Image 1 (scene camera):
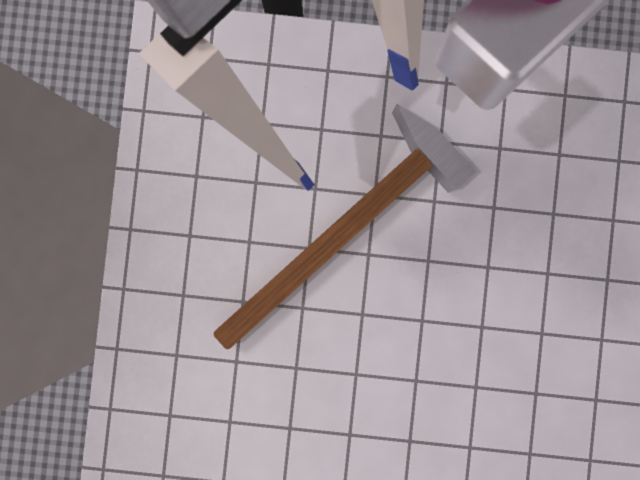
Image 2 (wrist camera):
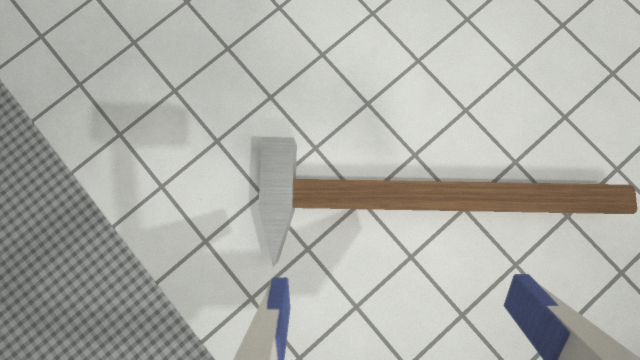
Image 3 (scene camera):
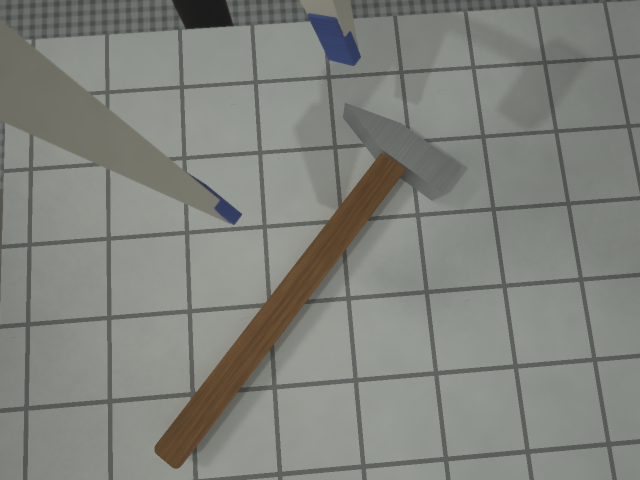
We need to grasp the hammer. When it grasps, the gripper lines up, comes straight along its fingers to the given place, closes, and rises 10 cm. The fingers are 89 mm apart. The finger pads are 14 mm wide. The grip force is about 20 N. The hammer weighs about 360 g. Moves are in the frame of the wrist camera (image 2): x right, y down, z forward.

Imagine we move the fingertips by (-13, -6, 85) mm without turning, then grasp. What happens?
A finger hits the hammer on the way in.

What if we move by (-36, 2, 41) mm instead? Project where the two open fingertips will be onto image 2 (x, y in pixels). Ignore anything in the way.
(233, 267) and (393, 264)

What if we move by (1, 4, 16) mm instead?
(295, 287) and (486, 285)
